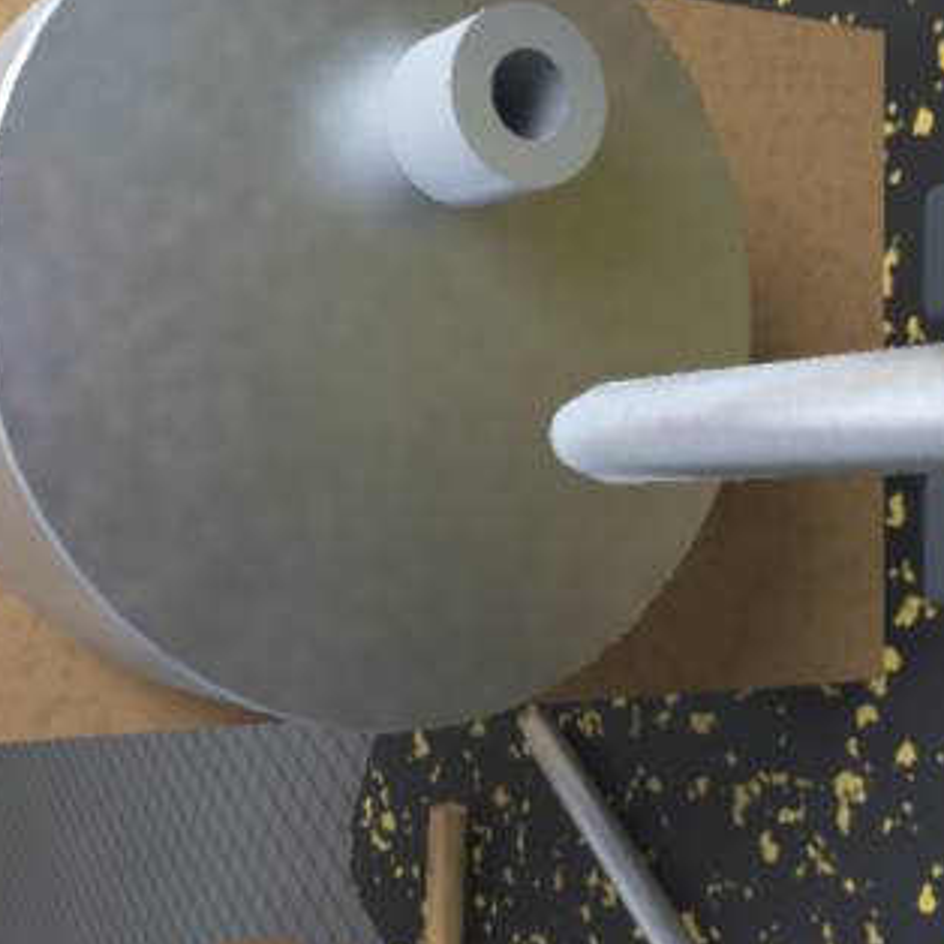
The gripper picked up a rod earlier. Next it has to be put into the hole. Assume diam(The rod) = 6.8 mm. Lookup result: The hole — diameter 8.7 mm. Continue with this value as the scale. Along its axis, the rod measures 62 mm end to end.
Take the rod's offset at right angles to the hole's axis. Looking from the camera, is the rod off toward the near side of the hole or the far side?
Near side
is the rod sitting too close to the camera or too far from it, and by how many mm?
too close to the camera, 27 mm
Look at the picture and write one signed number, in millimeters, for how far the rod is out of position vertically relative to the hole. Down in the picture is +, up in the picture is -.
+27 mm
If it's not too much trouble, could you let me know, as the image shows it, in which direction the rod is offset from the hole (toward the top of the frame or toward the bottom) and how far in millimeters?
Toward the bottom of the frame, 27 mm
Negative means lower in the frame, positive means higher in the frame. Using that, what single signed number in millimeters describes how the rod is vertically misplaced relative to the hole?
-27 mm
